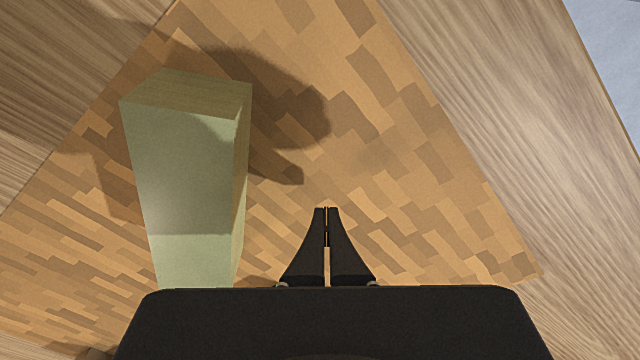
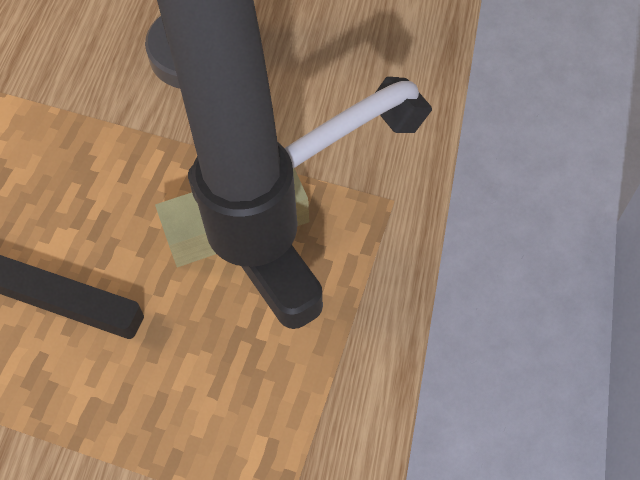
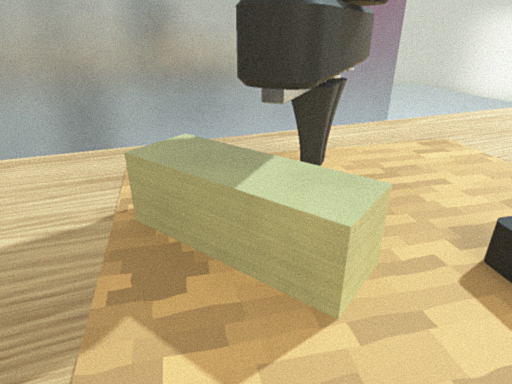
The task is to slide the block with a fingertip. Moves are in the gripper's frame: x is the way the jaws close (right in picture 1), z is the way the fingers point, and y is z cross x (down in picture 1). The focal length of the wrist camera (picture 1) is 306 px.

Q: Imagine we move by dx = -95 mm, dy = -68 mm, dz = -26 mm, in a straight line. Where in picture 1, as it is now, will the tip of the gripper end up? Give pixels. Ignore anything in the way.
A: (43, 124)

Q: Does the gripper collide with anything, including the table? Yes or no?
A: Yes

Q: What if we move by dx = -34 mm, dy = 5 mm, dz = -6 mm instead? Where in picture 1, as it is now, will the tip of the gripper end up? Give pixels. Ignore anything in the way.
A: (261, 229)

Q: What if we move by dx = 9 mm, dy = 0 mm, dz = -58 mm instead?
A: (352, 320)

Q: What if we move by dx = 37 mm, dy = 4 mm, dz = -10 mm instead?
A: (398, 233)

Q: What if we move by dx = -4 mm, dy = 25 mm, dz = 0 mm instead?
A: (319, 246)
